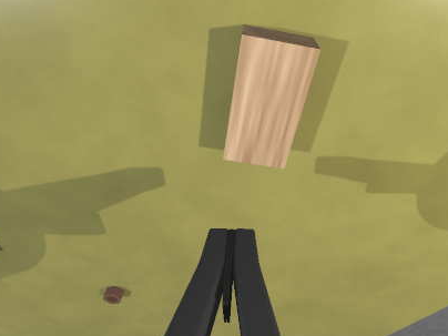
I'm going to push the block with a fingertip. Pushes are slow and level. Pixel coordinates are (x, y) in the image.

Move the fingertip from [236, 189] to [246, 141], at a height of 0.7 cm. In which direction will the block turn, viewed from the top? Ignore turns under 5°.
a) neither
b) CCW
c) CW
a
